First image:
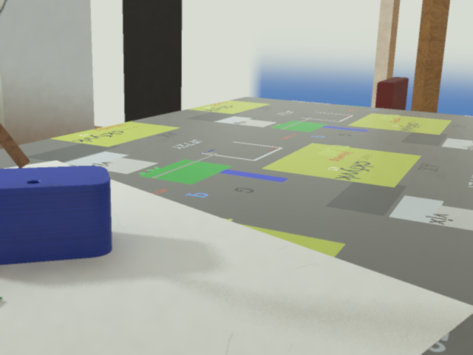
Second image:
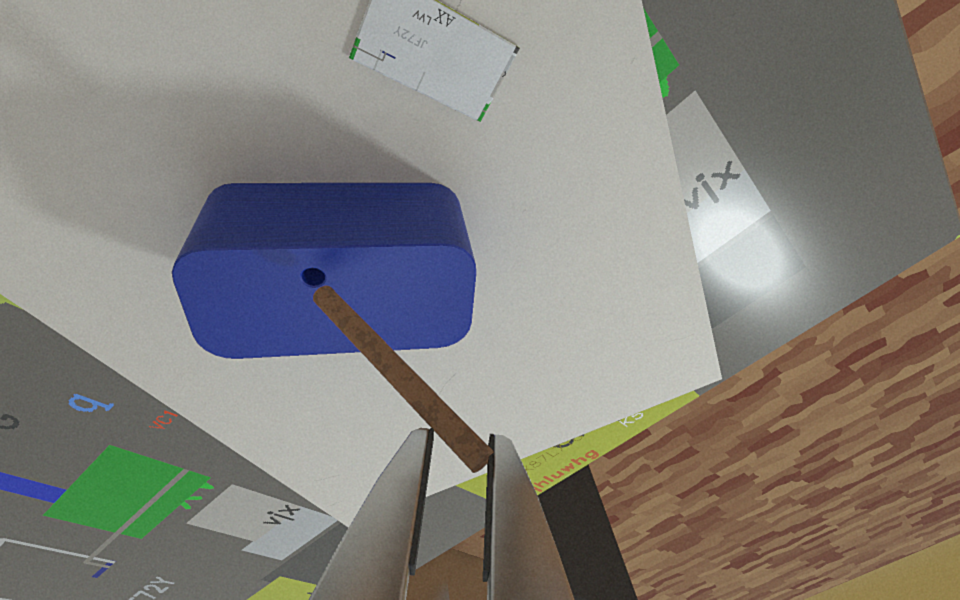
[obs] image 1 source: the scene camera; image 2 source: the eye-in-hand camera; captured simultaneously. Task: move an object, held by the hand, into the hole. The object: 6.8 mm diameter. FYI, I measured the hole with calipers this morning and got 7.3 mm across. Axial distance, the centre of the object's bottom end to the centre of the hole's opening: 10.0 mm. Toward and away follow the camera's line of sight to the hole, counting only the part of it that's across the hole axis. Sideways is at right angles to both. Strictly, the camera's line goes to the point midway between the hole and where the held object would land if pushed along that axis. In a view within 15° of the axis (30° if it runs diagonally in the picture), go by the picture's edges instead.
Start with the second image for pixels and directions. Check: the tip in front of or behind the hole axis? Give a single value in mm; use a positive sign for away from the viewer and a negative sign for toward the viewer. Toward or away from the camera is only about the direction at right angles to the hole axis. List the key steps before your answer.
The second image: tip at x=323, y=295, hole at x=313, y=277
The first image: tip at x=24, y=164, hole at x=33, y=181
Let g be the gap along the axis, d the offset away from the second image's camera, and s the offset to the right in the second image
s ≈ 3.6 mm
In the second image it looks 4.8 mm out along the axis: 0.61 g + 0.8 d - 0.01 s = 4.8
In the first image it looks 9.5 mm out along the axis: 0.97 g + 0.25 d + 0.07 s = 9.5
Solving: g = 9.9 mm, d = -1.5 mm
Answer: -1.5
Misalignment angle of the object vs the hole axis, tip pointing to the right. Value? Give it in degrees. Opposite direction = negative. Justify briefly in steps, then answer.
Tip at x=323, y=295
50 mm back along its center line: x=422, y=398
If it were straight, that would be at x=307, y=430
The difference has a component of 111.9 px to the right
At about 4.17 px/mm, that's 111.9 / 4.17 = 26.8 mm
Its rear end leans asin(26.8 / 50) = 32° that way, so its tip points to the left
Answer: -32
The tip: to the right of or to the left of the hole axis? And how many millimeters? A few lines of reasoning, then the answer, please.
Tip at x=323, y=295, hole at x=313, y=277
Gap along the axis ≈ 10.0 mm
Pushed straight in, it lands at x=325, y=275
Its miss has a component of 11.7 px to the right
Scale that way ≈ 3.27 px/mm
Offset = 11.7 / 3.27 = 3.6 mm
Answer: right, 3.6 mm
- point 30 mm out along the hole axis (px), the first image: x=30, y=128
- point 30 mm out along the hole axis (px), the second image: x=303, y=343
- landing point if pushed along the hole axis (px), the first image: x=26, y=182
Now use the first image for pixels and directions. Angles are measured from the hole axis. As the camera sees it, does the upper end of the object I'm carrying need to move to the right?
Yes
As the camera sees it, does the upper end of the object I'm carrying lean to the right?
No
